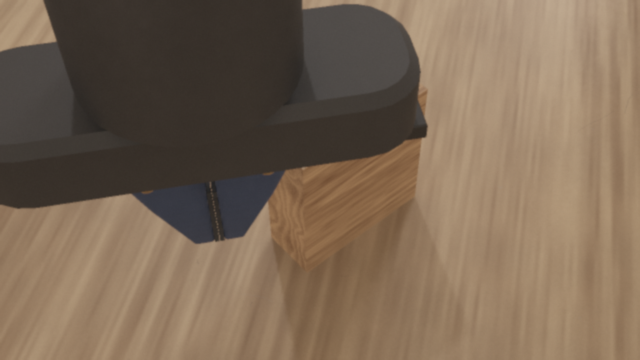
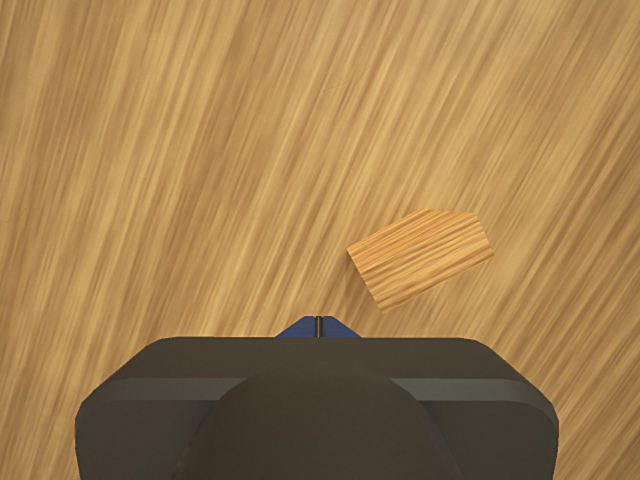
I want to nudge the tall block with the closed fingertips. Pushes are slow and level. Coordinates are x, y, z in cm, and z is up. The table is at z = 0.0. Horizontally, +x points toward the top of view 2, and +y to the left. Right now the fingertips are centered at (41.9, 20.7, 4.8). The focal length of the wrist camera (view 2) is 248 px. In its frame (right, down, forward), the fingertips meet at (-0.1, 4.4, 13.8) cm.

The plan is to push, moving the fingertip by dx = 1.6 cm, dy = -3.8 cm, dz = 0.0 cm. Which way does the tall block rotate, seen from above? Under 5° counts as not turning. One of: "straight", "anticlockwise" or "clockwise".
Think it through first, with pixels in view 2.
The push goes from (318, 319) to (387, 291).
In view 2, it goes mostly right.
The center of mass is at (404, 251). Projected to the push's height, it's at (415, 257).
The push's line passes below the center of mass.
Pushing right, below the center of mass, turns it counterclockwise.
Answer: anticlockwise
